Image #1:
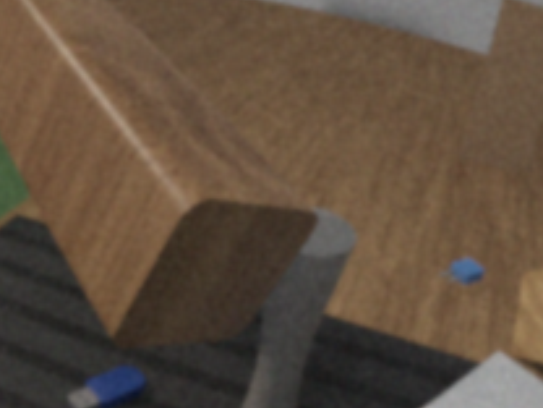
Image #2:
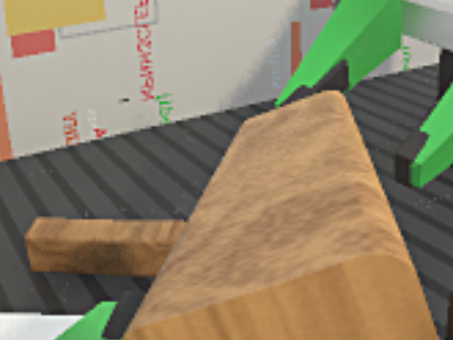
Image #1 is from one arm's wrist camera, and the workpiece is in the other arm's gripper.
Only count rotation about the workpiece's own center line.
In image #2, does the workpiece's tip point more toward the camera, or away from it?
Away
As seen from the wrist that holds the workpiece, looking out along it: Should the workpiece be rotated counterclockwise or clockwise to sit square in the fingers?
Clockwise
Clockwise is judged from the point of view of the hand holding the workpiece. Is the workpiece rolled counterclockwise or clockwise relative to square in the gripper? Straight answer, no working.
Counterclockwise
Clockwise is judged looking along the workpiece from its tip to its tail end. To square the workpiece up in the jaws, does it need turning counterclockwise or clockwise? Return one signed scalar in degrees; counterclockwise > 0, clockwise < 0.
20
